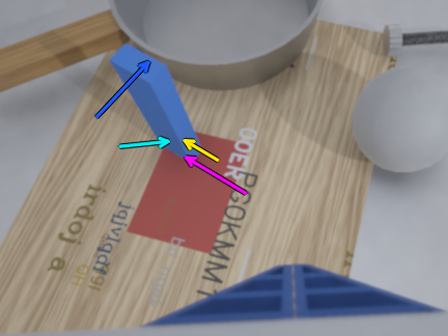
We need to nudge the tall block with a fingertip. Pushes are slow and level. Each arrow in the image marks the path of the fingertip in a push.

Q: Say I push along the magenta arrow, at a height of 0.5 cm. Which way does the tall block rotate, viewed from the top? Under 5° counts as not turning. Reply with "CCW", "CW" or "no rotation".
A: CW
